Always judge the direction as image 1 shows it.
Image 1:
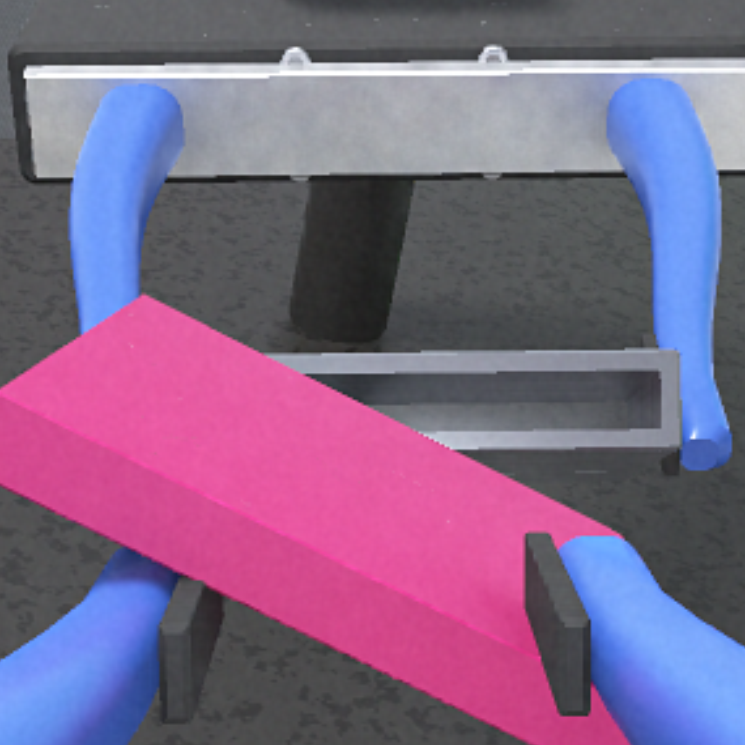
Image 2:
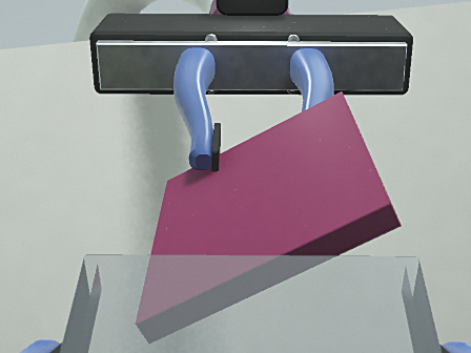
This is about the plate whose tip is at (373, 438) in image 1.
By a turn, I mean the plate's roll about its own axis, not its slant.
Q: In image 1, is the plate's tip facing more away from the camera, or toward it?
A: Away
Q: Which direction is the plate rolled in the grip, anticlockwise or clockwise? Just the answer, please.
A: Clockwise
